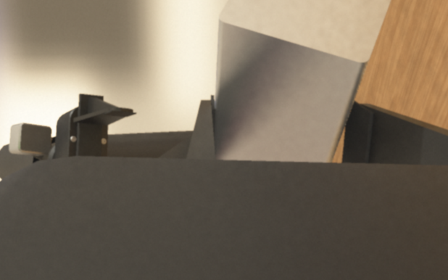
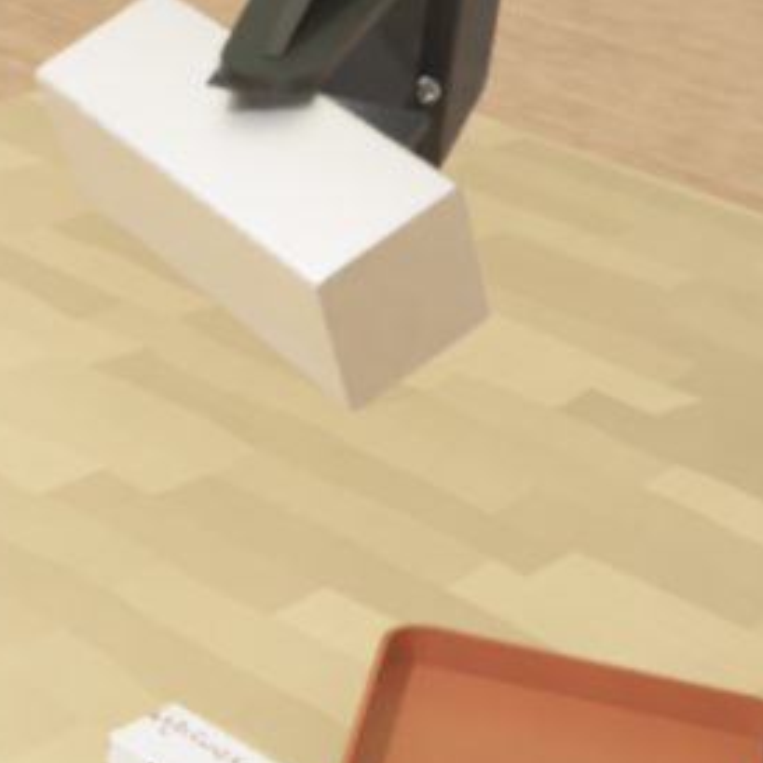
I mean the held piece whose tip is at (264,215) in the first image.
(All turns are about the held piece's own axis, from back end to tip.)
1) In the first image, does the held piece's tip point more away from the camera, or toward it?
Away
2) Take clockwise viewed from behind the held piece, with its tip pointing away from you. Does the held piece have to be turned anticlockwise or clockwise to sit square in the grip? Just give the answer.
Anticlockwise
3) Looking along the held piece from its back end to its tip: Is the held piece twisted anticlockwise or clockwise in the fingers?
Clockwise
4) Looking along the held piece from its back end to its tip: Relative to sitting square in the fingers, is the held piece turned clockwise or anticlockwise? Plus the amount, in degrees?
Clockwise, 22 degrees
